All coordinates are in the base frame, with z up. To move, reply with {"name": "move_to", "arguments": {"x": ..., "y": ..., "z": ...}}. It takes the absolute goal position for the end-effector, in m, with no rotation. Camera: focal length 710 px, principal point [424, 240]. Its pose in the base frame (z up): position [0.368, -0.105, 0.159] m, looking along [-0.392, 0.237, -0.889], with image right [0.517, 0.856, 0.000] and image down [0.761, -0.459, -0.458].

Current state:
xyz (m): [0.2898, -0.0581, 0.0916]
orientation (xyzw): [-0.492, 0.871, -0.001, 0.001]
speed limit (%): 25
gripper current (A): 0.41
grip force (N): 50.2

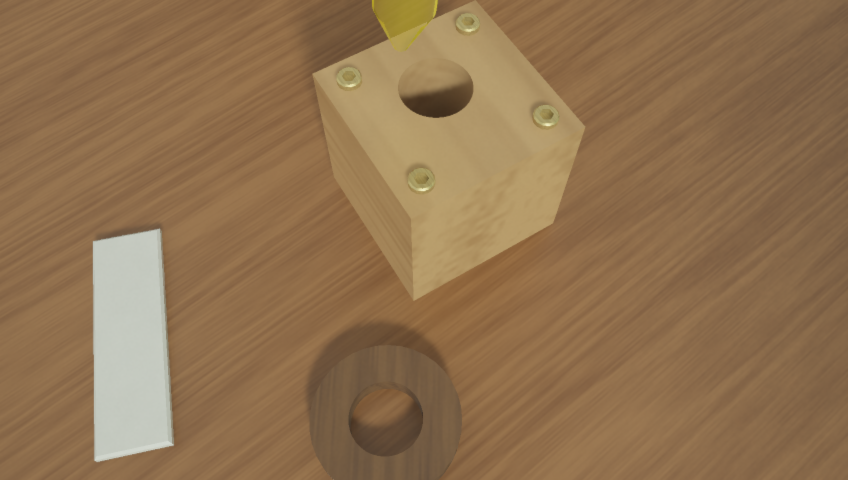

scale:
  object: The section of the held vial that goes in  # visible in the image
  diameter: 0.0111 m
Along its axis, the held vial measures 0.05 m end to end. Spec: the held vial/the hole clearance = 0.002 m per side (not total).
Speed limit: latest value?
25%
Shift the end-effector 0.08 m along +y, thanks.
{"name": "move_to", "arguments": {"x": 0.2898, "y": 0.0219, "z": 0.0916}}
